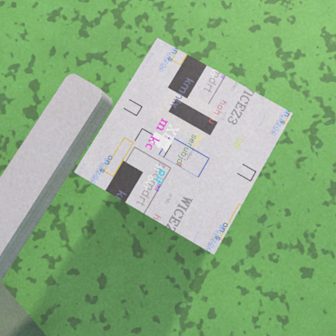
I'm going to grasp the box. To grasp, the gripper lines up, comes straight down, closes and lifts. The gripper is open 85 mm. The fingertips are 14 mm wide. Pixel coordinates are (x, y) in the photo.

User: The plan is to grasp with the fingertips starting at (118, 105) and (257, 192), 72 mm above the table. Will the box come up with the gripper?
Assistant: Yes.
